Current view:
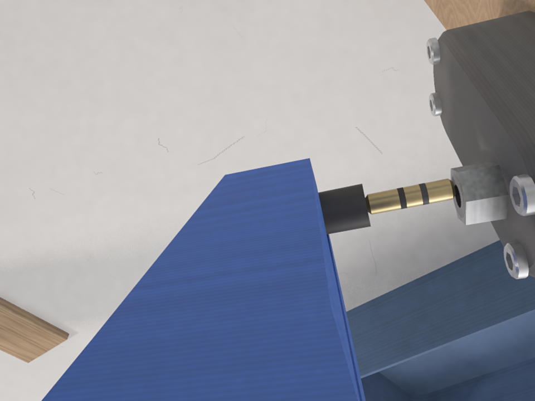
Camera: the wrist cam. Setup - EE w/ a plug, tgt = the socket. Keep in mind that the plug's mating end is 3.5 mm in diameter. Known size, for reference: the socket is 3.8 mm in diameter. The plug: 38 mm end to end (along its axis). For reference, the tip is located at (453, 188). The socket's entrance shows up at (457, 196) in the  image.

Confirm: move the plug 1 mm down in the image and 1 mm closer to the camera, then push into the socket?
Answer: Yes. It's already straight, so go ahead.
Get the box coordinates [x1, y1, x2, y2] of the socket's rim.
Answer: [454, 184, 461, 207]
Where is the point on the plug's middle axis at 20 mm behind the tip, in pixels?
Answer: (331, 211)
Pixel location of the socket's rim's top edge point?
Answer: (455, 184)
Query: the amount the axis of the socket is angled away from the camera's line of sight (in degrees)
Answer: 79 deg
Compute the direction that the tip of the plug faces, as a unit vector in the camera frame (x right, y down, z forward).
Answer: [0.96, -0.20, -0.20]
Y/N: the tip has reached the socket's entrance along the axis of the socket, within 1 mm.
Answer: Yes
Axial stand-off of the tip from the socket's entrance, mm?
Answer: 0 mm
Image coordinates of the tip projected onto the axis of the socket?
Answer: (456, 196)
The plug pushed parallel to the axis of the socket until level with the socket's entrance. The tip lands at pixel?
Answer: (454, 188)
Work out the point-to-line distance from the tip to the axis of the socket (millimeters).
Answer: 2 mm
